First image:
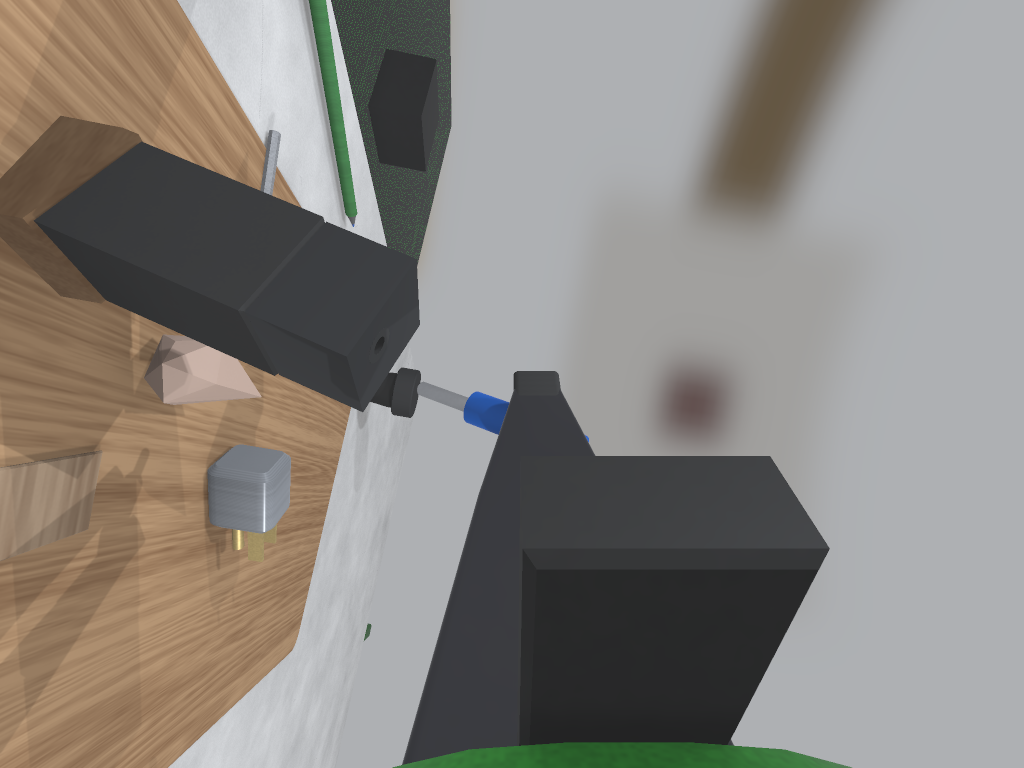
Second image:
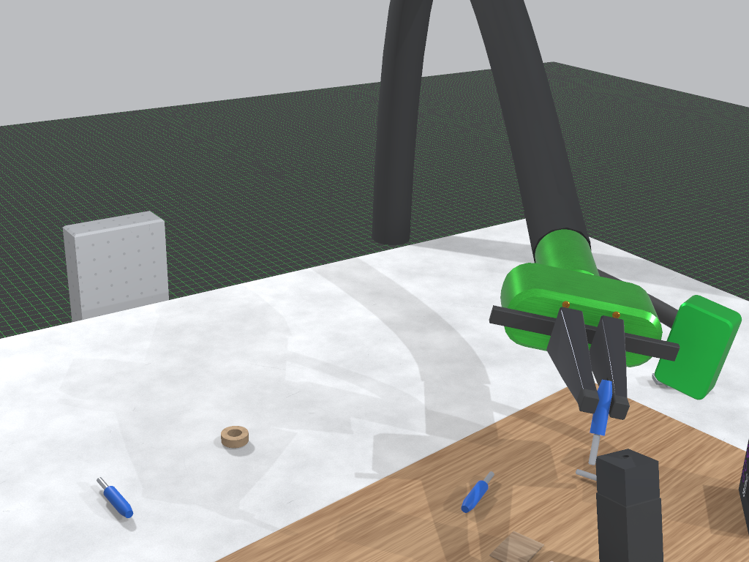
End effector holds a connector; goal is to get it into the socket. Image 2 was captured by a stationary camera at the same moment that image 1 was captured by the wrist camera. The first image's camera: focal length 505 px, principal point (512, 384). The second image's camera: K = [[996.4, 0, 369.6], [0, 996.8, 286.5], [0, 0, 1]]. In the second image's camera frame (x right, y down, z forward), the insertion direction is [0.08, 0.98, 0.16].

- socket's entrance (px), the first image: (379, 345)
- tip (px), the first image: (420, 387)
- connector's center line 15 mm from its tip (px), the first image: (463, 403)
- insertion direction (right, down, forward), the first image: [-0.92, -0.39, 0.08]
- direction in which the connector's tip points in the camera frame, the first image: [-0.86, -0.28, 0.43]
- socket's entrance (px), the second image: (625, 456)
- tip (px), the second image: (591, 464)
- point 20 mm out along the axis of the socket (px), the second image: (624, 424)
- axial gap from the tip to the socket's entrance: 4 mm
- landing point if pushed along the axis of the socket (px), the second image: (591, 471)
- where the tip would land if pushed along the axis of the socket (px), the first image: (407, 382)
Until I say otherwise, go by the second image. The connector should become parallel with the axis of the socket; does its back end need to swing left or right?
left
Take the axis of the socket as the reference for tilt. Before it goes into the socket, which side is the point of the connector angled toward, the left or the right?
It's angled toward the left.
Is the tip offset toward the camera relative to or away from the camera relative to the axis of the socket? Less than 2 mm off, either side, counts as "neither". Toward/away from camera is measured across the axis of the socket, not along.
toward
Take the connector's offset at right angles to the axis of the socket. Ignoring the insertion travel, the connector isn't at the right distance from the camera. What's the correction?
Move it farther from the camera.
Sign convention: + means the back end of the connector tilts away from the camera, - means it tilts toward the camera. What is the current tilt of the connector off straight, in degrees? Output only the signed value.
+18
